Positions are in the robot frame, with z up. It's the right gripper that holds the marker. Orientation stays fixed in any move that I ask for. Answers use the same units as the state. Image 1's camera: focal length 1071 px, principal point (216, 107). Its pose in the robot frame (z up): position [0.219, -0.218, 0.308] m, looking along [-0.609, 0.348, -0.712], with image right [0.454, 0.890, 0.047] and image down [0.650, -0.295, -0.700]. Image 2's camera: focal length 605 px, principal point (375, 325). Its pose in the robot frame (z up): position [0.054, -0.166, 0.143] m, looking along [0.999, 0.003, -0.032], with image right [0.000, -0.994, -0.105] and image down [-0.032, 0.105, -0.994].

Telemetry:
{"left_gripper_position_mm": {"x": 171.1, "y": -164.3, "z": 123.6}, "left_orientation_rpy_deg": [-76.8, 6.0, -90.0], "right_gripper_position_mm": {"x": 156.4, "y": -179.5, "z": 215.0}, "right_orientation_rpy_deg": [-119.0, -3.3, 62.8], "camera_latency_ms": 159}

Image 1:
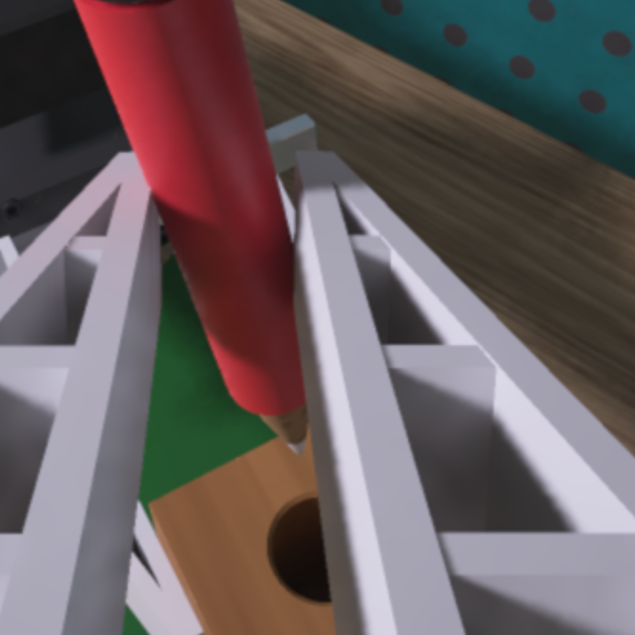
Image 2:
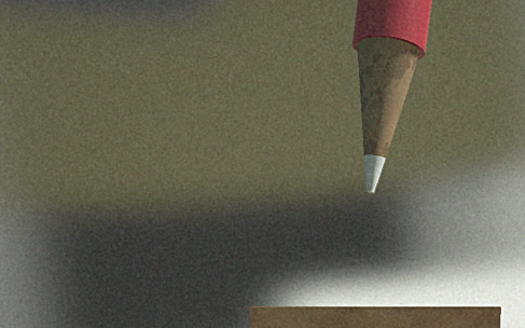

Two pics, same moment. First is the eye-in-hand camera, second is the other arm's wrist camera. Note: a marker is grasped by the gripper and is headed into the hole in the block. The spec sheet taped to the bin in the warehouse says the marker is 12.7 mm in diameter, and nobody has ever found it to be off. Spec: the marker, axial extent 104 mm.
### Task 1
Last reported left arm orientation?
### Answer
[-76.8, 6.0, -90.0]
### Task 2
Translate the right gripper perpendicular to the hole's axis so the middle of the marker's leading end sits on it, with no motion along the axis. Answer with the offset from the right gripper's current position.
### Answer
{"x": 7.5, "y": 0.2, "z": 0.0}
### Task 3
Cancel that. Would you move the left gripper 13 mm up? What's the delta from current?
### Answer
{"x": 0.0, "y": 0.0, "z": 13.0}
